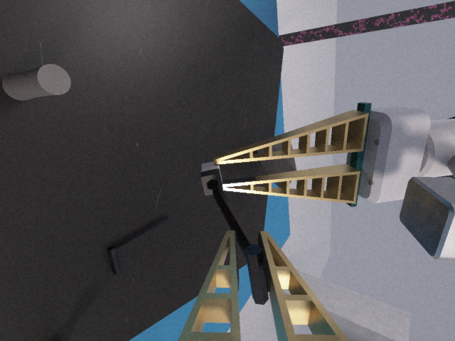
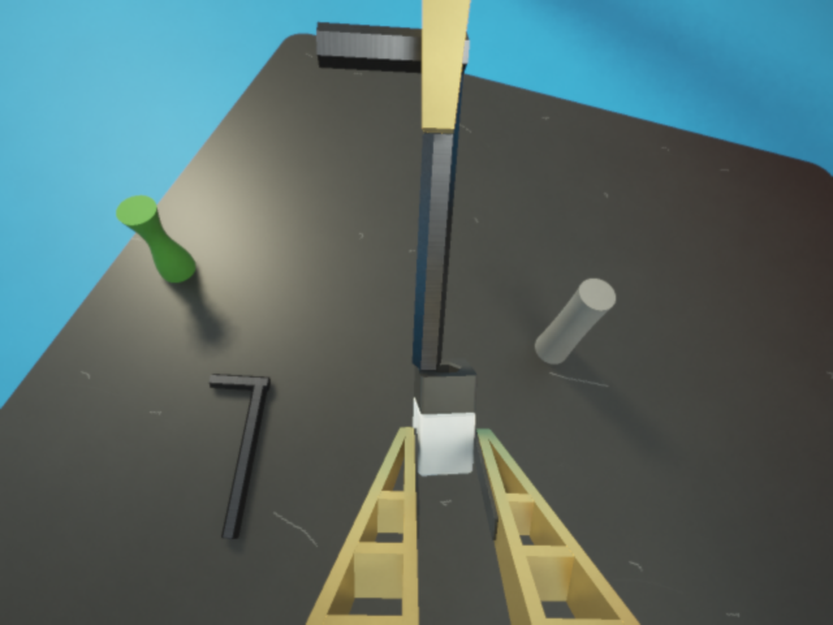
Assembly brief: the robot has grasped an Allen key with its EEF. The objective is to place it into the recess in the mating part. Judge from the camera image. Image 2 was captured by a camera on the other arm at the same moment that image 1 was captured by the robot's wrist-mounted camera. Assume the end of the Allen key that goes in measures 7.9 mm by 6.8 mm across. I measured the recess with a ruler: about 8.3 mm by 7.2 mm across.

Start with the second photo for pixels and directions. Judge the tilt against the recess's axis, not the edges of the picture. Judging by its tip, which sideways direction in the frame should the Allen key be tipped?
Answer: Right
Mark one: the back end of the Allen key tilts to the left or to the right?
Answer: right
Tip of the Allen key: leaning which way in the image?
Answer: Left
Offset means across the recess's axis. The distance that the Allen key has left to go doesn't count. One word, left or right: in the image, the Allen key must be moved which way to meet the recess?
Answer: right
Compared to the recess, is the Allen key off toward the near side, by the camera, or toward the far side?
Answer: Toward the near side, 3.3 mm.
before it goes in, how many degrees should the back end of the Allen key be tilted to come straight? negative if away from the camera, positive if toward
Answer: -11°
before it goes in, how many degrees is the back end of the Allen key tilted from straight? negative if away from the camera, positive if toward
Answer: +11°
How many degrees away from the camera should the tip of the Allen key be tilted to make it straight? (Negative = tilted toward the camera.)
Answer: -11°
